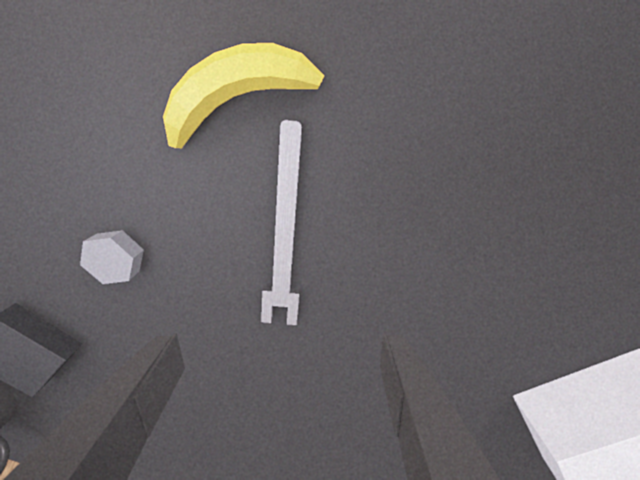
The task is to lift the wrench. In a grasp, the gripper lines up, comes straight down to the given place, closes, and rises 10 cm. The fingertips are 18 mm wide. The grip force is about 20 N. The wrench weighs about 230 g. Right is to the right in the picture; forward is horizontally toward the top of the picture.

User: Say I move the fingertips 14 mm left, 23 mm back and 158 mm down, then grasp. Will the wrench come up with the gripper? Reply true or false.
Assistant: true

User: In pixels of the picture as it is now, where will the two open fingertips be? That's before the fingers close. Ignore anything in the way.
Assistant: (243, 243) and (331, 242)
